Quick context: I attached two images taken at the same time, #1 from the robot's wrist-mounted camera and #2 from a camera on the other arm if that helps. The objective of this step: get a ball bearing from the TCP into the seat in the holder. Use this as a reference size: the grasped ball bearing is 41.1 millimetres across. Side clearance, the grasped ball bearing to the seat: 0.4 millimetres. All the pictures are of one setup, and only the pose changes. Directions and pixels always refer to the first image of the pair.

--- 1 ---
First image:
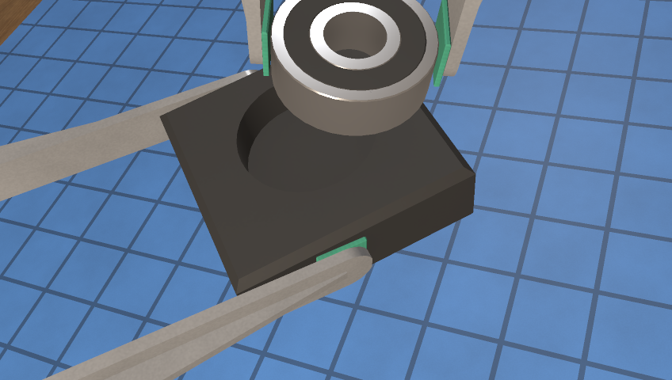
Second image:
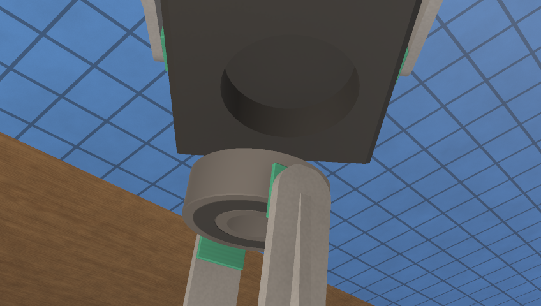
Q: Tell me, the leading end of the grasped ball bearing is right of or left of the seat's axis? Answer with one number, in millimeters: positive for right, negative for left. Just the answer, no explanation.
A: 16

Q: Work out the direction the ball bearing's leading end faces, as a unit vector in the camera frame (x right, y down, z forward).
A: [-0.06, 0.52, 0.85]

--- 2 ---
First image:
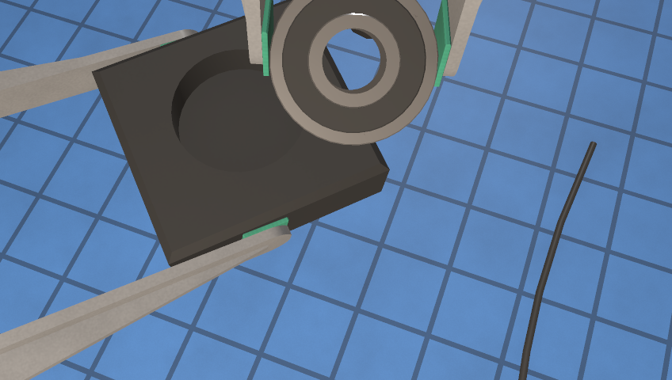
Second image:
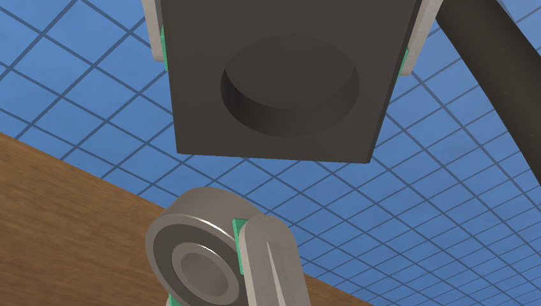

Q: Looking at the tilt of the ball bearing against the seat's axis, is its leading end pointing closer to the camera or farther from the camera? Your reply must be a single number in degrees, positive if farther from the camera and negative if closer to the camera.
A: 30

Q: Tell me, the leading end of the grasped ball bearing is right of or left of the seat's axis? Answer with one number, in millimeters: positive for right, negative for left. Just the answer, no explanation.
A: 32

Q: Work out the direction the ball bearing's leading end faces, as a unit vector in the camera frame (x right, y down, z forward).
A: [-0.05, -0.22, 0.97]

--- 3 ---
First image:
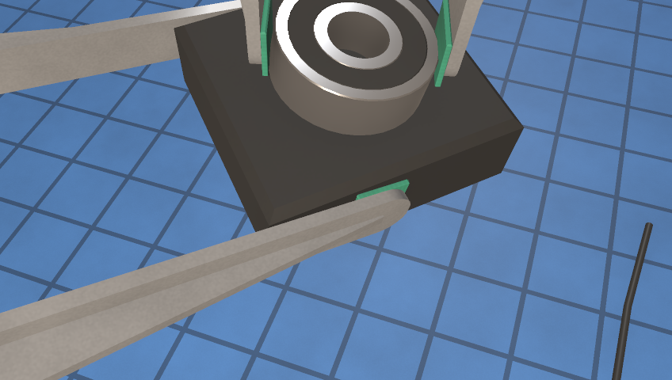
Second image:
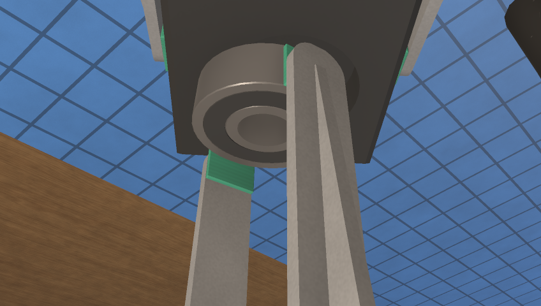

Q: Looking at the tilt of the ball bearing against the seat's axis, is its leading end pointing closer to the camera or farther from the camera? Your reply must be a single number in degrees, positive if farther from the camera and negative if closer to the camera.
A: -2

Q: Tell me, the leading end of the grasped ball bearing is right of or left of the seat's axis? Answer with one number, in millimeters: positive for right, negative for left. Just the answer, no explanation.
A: 1

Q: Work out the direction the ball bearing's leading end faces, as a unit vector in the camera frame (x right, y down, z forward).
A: [-0.20, 0.53, 0.83]

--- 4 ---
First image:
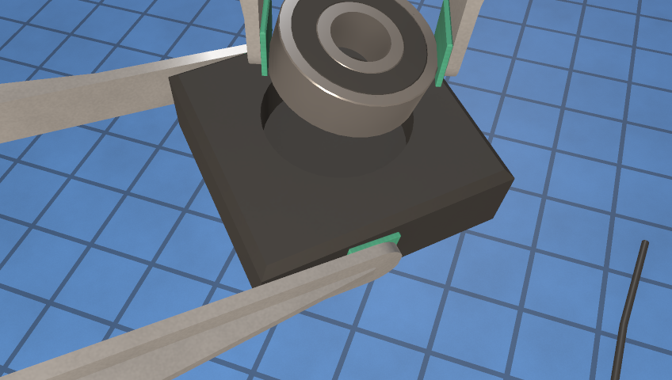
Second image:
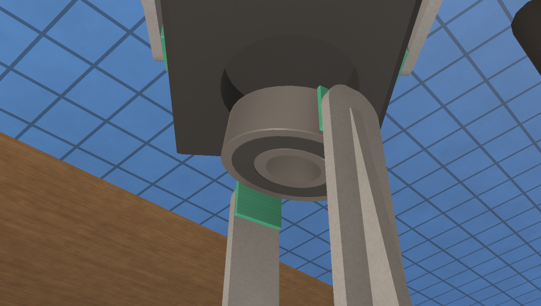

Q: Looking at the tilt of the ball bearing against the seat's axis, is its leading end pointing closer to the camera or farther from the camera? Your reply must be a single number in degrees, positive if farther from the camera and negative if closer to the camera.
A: 0

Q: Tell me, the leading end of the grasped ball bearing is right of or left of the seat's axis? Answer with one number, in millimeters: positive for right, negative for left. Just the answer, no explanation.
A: 1

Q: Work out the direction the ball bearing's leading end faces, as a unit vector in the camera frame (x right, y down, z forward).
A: [-0.28, 0.47, 0.84]

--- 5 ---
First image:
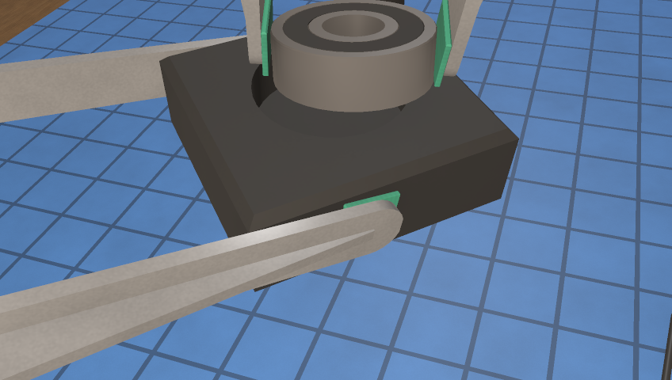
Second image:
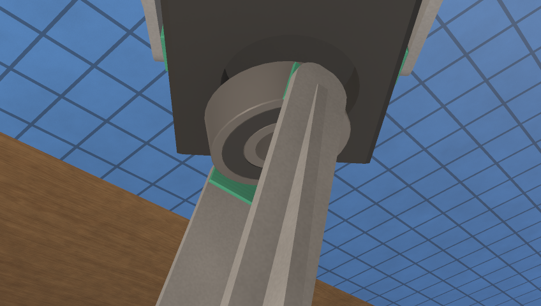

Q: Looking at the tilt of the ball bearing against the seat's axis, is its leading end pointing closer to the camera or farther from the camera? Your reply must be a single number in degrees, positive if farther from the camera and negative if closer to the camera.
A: -13

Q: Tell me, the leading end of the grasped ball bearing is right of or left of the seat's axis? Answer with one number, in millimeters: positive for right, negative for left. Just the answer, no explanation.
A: 6

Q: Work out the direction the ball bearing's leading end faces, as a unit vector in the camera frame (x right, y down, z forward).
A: [0.01, 0.83, 0.55]

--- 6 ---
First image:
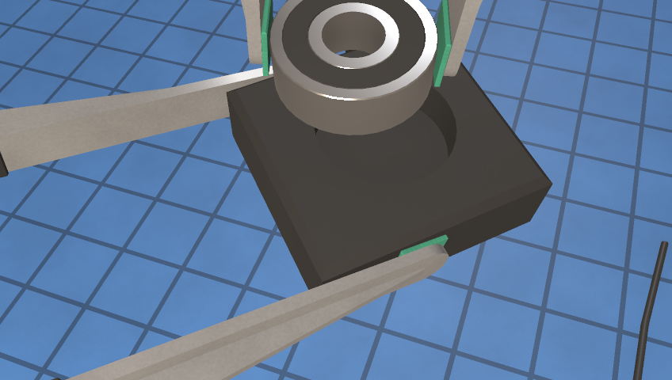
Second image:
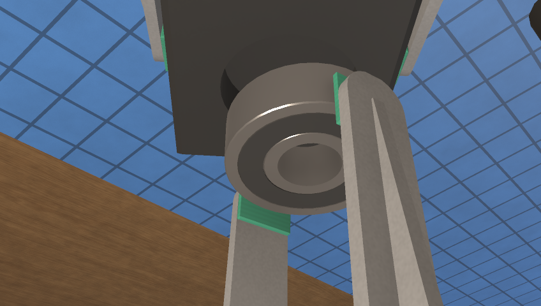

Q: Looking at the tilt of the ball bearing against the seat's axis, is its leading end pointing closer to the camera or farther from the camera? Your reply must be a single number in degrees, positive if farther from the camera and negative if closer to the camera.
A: 0

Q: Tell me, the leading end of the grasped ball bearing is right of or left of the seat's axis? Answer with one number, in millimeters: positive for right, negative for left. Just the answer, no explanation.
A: -11

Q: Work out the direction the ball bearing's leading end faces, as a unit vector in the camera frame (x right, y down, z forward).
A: [0.01, 0.53, 0.85]
